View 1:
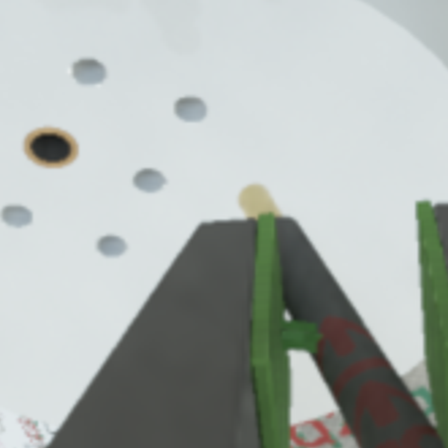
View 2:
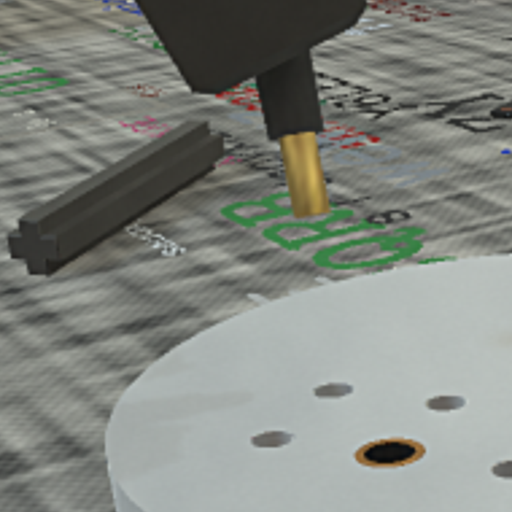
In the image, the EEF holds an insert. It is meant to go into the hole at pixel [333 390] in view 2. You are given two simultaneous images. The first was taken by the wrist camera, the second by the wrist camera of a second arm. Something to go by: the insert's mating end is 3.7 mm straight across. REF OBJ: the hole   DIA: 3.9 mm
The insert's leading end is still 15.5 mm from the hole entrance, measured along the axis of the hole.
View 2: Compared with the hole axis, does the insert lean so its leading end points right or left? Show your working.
Leading end at [312, 215]
10 mm back along its center line: [291, 111]
If it were straight, that would be at [300, 112]
The difference has a component of 8.6 px left
At about 10.45 px/mm, that's 8.6 / 10.45 = 0.8 mm
Its back end leans asin(0.8 / 10) = 5° that way, so its leading end points right
Final answer: right
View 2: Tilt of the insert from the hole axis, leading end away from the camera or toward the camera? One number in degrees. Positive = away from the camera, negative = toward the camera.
-19
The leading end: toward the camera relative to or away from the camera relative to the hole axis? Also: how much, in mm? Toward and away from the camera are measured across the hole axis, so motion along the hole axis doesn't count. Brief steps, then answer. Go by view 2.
View 2: leading end at [312, 215], hole at [333, 390]
View 1: leading end at [252, 196], hole at [190, 109]
Let g be the gap along the axis, d the offset away from view 2's camera, and s the offset to the right in view 2
s ≈ 0.0 mm
In view 2 it looks 17.1 mm out along the axis: 0.93 g + 0.37 d = 17.1
In view 1 it looks 7.0 mm across the axis (right is positive): 0.99 d + 0.14 s = 7.0
Solving: g = 15.6 mm, d = 7.1 mm
Final answer: away, 7.1 mm
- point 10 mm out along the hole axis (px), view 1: [188, 166]
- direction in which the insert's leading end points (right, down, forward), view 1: [-0.41, -0.60, 0.69]
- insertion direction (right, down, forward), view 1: [-0.09, -0.72, 0.69]
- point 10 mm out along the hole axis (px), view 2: [322, 293]
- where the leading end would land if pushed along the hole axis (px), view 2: [330, 364]
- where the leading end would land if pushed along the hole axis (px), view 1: [251, 106]
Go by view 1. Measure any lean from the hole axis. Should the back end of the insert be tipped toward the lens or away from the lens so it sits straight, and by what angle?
Away from the lens, 7°
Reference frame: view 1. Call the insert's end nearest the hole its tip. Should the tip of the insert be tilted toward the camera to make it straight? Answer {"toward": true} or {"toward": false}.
{"toward": true}
